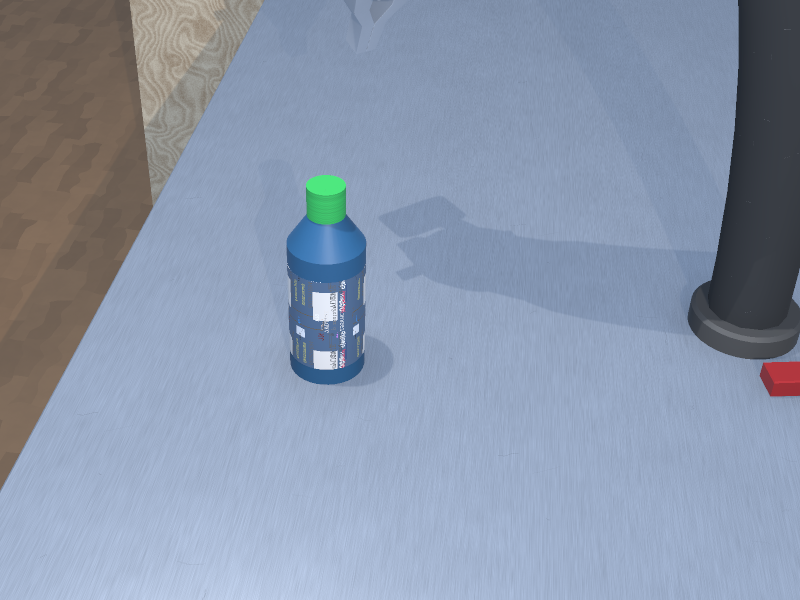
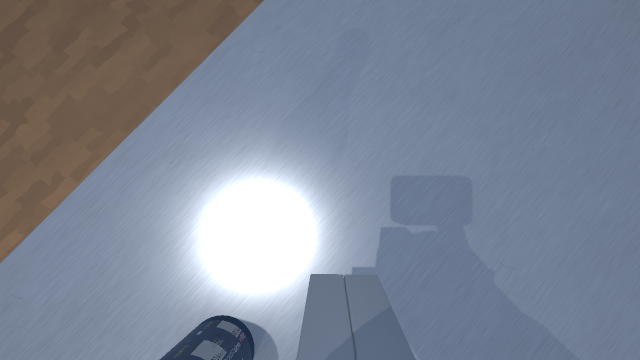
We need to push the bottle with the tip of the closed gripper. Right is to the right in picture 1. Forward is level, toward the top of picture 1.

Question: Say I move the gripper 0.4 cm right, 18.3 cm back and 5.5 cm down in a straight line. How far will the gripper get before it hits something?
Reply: All the way
